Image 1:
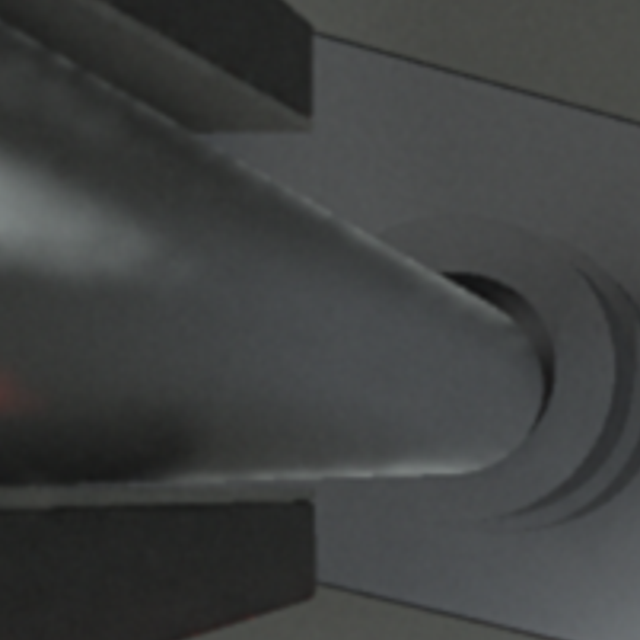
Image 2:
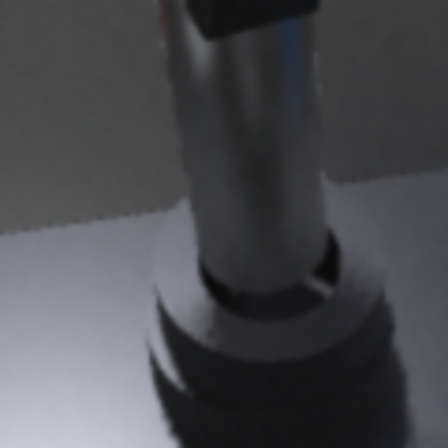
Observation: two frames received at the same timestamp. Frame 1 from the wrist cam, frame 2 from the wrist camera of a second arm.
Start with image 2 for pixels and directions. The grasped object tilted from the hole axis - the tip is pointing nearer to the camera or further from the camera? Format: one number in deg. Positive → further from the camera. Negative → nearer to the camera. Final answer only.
0

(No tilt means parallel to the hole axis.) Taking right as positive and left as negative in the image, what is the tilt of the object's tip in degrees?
3°

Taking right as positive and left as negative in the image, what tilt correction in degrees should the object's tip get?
-3°

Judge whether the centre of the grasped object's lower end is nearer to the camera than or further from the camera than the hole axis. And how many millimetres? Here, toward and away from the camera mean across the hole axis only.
1.9 mm further

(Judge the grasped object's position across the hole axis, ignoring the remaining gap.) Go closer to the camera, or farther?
Closer.

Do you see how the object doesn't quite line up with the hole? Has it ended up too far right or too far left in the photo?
It's ended up too far left.

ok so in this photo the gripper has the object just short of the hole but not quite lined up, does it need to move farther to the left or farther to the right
farther to the right
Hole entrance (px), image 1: (458, 367)
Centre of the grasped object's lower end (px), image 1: (451, 385)
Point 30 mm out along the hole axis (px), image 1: (346, 331)
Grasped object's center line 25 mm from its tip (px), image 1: (373, 365)
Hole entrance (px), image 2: (269, 260)
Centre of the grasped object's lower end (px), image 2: (262, 237)
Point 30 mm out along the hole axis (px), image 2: (267, 131)
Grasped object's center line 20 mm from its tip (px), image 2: (252, 153)
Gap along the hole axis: 3.0 mm
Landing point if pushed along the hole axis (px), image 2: (262, 249)
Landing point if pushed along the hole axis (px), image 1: (460, 387)
